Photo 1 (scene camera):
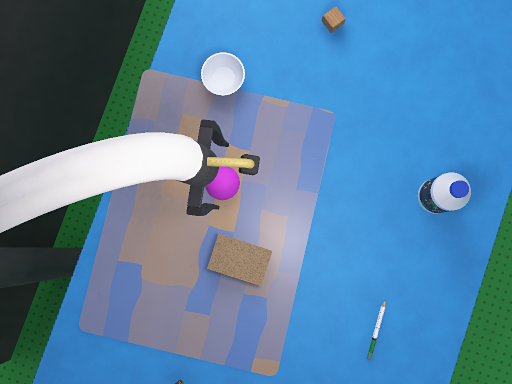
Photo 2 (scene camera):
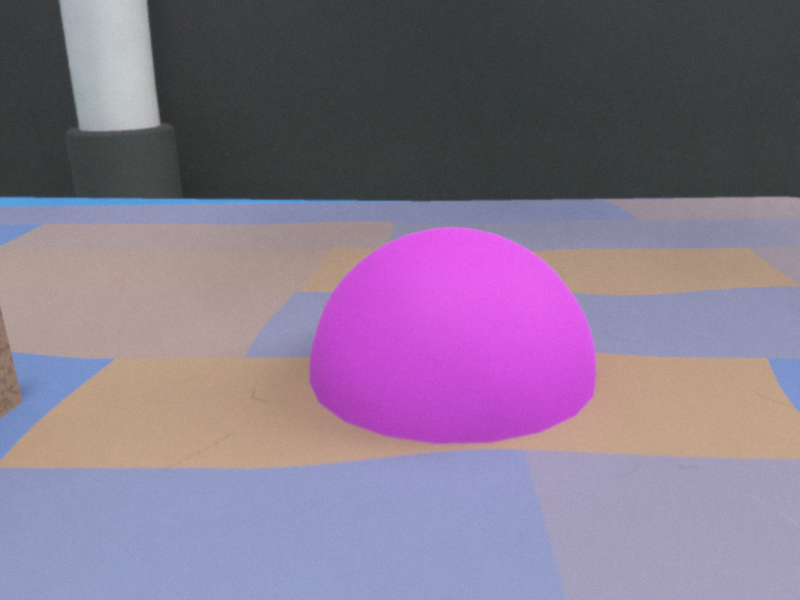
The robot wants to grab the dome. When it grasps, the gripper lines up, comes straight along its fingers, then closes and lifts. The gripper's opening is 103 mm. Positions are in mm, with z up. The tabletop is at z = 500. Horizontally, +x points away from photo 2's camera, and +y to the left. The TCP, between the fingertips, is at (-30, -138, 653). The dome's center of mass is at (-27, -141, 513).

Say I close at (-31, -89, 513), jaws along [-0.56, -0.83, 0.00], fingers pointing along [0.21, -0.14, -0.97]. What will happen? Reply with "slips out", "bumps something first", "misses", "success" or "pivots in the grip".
bumps something first
